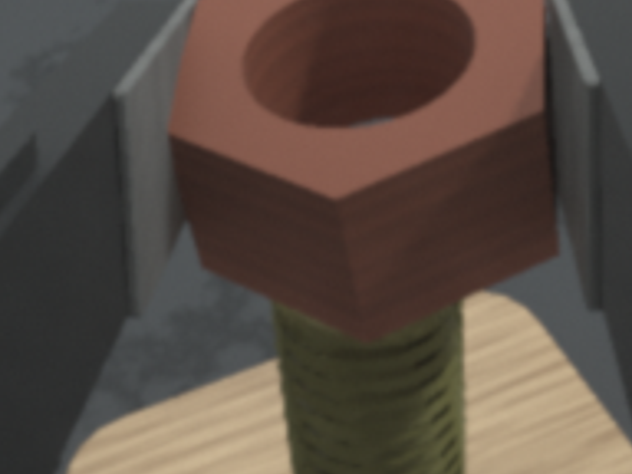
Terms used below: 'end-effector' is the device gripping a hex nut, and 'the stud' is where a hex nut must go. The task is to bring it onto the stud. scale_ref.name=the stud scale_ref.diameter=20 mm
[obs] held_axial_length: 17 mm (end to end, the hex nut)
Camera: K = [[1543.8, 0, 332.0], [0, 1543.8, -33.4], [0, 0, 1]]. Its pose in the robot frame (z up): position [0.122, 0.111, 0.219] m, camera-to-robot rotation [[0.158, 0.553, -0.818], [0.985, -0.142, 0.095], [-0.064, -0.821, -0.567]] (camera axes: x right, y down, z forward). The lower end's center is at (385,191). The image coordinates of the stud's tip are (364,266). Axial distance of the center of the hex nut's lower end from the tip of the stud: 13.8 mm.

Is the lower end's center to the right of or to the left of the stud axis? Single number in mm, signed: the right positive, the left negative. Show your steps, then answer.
Lower end at (385,191), stud at (364,266)
Gap along the axis ≈ 13.8 mm
Pushed straight on, it lands at (391,295)
Its miss has a component of 25.1 px to the right
Scale that way ≈ 10.04 px/mm
Offset = 25.1 / 10.04 = 2.5 mm
Final answer: 2.5
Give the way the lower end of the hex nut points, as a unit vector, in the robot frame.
[0.01, 0.10, -1.00]
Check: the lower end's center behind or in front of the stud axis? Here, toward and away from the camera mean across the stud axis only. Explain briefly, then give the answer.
Lower end at (385,191), stud at (364,266)
Gap along the axis ≈ 13.8 mm
Pushed straight on, it lands at (391,295)
Its miss has a component of 30.2 px toward the viewer
Scale that way ≈ 7.39 px/mm
Offset = 30.2 / 7.39 = 4.1 mm
Final answer: in front
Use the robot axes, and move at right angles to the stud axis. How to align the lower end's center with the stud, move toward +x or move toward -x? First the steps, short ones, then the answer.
Move to the right ≈ -2.5 mm, along [0.13, 0.99, 0.00]
Move away from the viewer ≈ 4.1 mm, along [-0.99, 0.13, 0.00]
x: -2.5 × 0.13 + 4.1 × -0.99 = -4.4 mm
Final answer: -x
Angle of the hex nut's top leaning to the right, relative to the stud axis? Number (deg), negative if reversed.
-6
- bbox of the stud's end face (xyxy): [275, 204, 454, 335]
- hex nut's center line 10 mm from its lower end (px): (369,110)
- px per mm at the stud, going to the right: 9.9
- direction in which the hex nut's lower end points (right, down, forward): [0.16, 0.81, 0.56]
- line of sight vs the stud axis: 44°
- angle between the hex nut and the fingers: 65°
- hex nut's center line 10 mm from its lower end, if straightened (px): (380,109)
